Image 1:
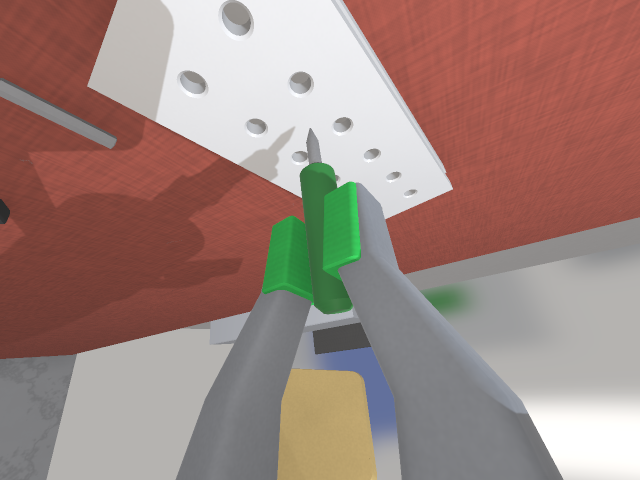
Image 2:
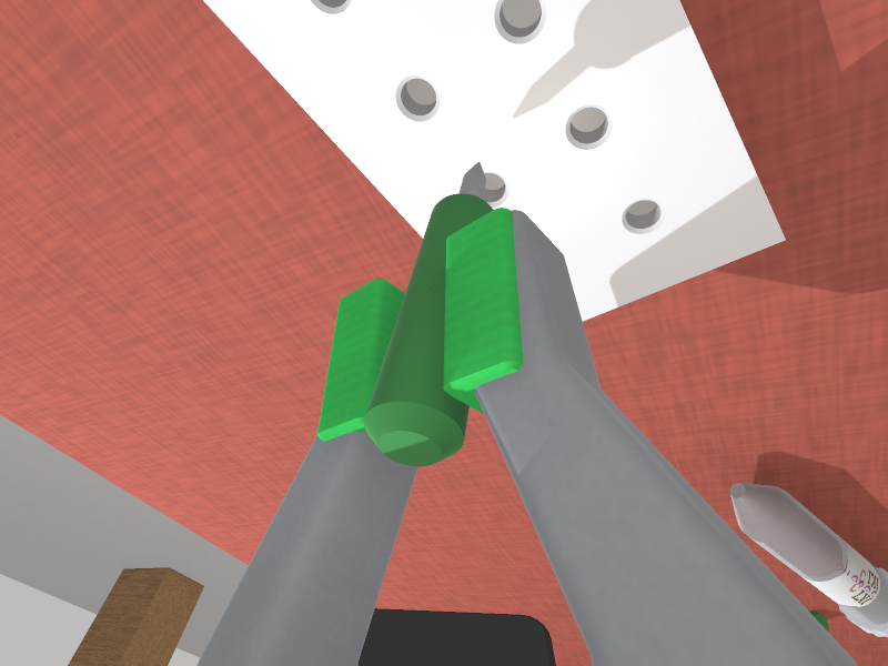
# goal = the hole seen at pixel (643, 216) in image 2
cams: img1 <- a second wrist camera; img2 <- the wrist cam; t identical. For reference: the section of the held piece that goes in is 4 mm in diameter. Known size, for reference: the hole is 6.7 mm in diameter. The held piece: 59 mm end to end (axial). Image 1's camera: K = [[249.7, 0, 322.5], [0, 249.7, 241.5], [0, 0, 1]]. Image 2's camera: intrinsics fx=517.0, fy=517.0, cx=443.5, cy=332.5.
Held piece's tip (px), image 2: [478, 163]
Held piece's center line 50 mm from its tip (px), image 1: [331, 273]
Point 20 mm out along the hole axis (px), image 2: [655, 280]
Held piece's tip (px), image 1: [310, 128]
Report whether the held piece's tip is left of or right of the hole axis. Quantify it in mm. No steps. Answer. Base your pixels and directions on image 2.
Left, 30.5 mm
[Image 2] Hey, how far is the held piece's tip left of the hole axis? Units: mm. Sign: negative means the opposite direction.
+30.5
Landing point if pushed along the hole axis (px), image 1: [307, 112]
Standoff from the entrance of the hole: 7.8 mm
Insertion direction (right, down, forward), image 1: [-0.13, -0.91, 0.40]
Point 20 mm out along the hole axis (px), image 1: [186, 135]
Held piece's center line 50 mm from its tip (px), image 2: [426, 377]
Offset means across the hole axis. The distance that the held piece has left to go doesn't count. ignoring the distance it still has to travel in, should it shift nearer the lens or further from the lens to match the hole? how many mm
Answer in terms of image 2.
further from the lens, 17.7 mm
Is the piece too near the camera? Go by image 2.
Yes
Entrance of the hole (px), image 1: [192, 85]
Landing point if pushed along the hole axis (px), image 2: [483, 143]
